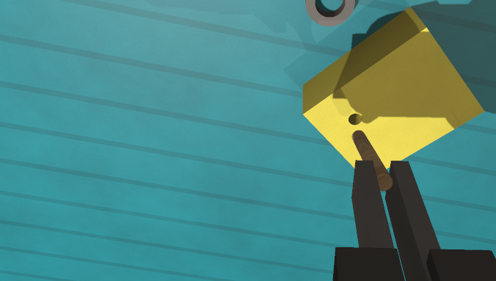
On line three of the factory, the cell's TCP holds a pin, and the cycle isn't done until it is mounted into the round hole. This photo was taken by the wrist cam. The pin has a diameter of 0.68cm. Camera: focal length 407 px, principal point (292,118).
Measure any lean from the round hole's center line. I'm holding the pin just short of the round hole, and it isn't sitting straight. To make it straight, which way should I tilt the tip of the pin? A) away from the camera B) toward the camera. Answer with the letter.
B
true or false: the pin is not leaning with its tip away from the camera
false
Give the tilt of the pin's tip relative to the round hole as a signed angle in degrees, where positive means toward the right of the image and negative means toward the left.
-5°
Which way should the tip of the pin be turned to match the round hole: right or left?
Right
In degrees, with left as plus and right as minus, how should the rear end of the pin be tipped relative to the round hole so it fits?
+5°
